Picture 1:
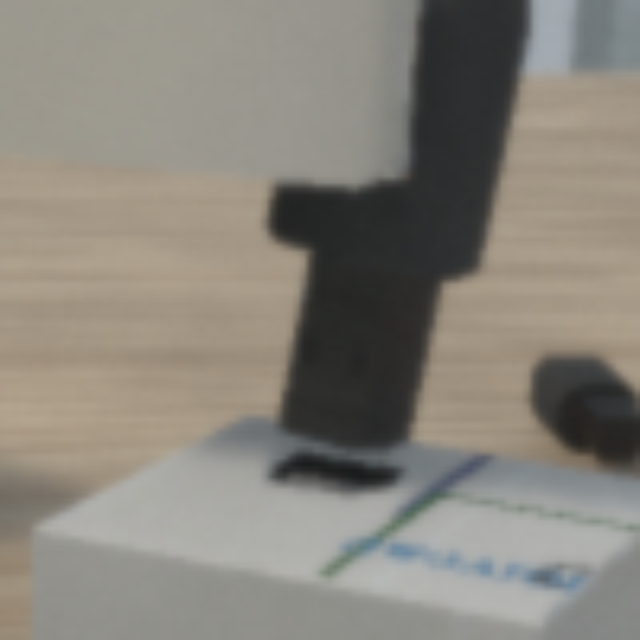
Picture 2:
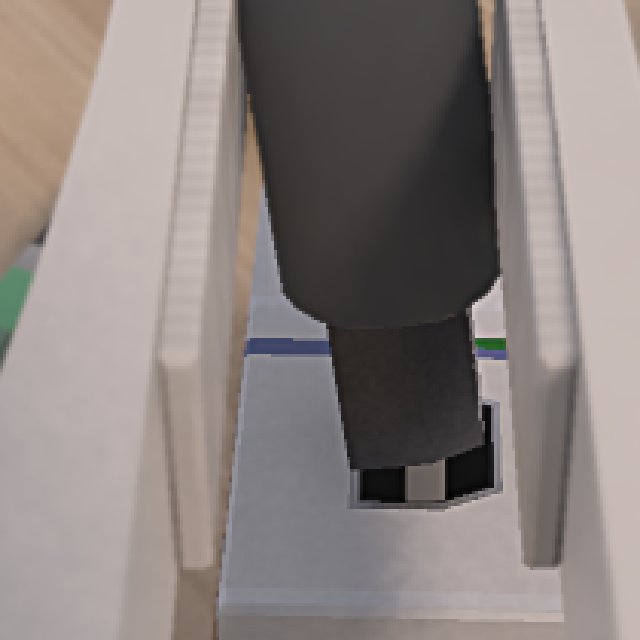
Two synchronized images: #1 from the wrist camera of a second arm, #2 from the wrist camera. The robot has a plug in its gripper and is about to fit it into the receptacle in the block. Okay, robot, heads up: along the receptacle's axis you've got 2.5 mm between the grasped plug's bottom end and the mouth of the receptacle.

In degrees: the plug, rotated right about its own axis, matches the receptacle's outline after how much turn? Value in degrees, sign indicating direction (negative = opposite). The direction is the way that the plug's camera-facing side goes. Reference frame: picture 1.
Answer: -2
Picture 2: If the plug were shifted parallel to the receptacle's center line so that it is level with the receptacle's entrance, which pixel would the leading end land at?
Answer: [416, 446]
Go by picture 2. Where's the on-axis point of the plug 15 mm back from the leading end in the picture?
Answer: [386, 202]
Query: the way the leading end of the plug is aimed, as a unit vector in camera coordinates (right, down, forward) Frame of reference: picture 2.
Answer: [0.12, 0.86, 0.50]
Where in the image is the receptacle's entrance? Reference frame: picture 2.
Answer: [426, 444]
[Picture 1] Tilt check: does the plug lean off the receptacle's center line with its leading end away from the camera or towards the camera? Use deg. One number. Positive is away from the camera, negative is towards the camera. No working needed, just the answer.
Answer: -4
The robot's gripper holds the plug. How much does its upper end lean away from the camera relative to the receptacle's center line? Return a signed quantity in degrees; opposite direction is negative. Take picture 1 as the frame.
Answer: 4
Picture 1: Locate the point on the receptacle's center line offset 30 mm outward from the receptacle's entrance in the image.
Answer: [358, 9]
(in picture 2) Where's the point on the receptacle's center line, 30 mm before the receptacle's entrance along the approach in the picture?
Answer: [437, 25]
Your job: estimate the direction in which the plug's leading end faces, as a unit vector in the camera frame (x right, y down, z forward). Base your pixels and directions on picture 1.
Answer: [-0.20, 0.94, 0.29]
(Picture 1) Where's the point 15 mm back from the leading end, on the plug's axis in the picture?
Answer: [380, 210]
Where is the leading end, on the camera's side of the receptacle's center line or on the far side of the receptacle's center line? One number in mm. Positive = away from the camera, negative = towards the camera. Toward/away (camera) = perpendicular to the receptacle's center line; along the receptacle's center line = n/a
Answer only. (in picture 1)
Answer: 0.6
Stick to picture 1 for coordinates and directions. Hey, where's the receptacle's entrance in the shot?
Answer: [332, 474]
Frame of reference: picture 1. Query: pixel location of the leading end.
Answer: [336, 435]
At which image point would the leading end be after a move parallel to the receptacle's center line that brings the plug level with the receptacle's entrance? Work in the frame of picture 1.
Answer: [334, 471]
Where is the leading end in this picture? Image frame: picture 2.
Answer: [416, 417]
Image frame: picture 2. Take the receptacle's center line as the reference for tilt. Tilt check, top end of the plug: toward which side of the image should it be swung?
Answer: Right
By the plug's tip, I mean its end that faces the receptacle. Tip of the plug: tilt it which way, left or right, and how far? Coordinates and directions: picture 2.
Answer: 7° to the left
